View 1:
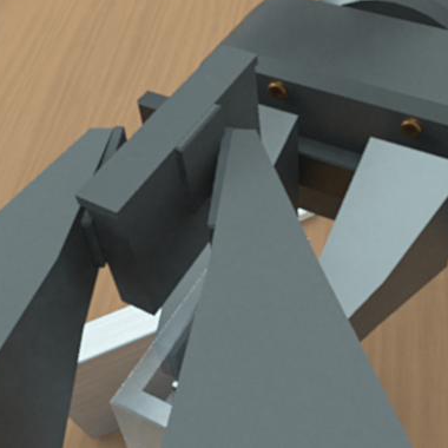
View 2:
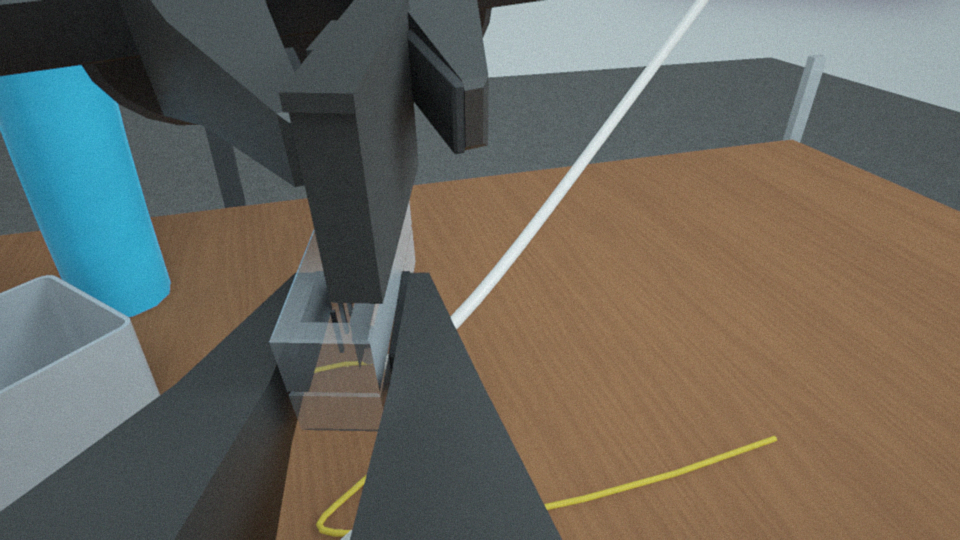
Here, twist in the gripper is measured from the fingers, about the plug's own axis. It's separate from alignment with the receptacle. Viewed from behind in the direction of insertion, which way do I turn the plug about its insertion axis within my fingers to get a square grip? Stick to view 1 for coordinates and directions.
Anticlockwise

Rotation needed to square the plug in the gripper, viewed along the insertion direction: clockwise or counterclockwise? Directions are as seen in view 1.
Counterclockwise

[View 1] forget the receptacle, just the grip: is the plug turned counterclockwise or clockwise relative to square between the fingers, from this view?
clockwise

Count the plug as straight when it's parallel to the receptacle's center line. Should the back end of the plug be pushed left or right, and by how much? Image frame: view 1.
Right, 2°

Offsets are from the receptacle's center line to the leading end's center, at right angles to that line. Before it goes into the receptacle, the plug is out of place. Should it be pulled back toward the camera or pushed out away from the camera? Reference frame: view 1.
Pulled back

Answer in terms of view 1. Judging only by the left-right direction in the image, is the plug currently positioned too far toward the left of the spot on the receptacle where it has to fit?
Yes

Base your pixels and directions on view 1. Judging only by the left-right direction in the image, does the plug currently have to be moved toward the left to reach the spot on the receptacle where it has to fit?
No

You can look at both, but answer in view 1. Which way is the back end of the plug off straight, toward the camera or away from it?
Toward the camera, by 2°.

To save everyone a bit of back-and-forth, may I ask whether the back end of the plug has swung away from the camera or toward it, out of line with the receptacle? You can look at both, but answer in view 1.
Toward
